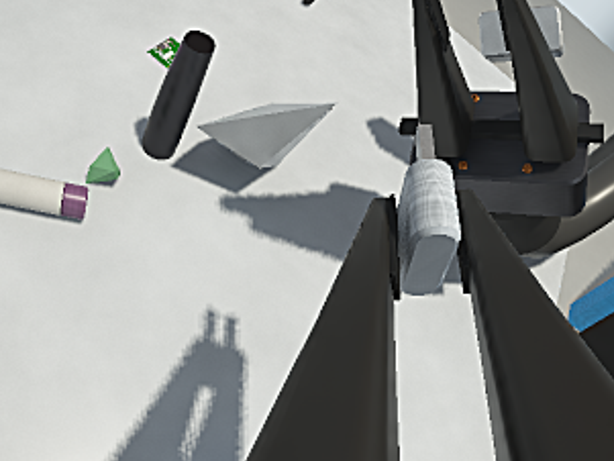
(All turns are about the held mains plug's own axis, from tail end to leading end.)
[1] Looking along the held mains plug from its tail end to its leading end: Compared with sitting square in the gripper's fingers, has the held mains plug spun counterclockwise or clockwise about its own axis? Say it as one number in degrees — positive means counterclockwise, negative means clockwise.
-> -13

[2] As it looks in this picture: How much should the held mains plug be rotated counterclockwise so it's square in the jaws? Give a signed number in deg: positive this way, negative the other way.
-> 13

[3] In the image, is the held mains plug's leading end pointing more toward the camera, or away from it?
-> Away

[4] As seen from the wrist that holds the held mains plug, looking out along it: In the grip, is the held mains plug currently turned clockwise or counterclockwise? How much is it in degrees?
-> Clockwise, 13°
